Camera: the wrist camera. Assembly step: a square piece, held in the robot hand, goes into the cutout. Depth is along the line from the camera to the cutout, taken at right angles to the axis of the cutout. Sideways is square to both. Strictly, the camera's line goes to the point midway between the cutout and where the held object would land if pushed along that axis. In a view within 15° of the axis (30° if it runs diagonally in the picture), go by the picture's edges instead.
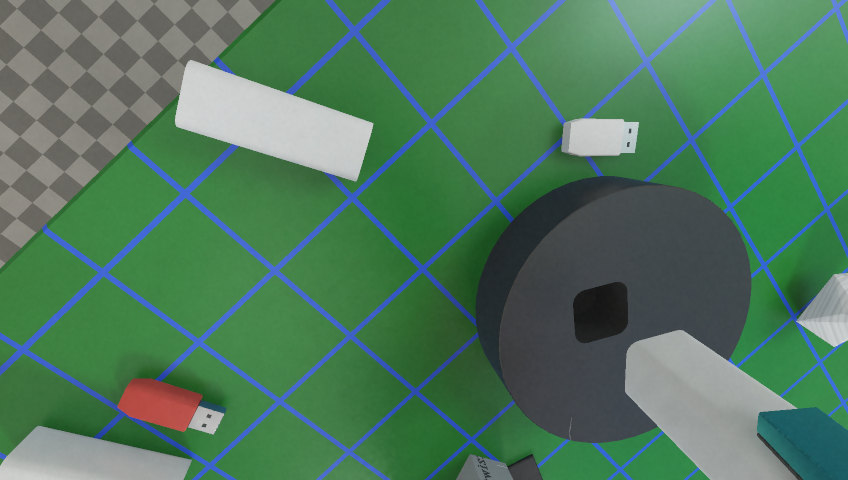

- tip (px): [655, 363]
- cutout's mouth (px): [601, 312]
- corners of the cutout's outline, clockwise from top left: [572, 293], [627, 278], [628, 331], [575, 346]
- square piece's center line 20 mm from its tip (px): [704, 404]
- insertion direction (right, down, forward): [-0.20, -0.26, 0.95]
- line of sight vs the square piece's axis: 53.8°
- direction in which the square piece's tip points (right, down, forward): [-0.21, -0.34, 0.92]
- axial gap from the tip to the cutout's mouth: 41 mm
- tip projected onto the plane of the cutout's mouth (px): [587, 312]
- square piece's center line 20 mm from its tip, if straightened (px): [704, 399]
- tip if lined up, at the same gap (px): [672, 363]

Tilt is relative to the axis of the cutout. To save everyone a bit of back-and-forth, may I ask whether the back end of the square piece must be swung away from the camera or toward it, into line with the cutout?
Toward

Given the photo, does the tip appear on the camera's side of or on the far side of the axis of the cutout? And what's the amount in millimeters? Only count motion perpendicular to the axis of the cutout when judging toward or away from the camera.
6 mm to the camera's side

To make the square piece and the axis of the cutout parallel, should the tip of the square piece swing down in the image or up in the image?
down
